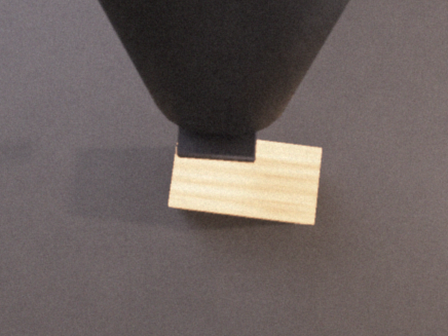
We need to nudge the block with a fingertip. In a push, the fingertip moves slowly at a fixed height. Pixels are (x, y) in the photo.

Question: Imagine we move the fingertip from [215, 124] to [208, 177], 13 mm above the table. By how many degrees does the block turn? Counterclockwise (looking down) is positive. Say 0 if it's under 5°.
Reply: 35
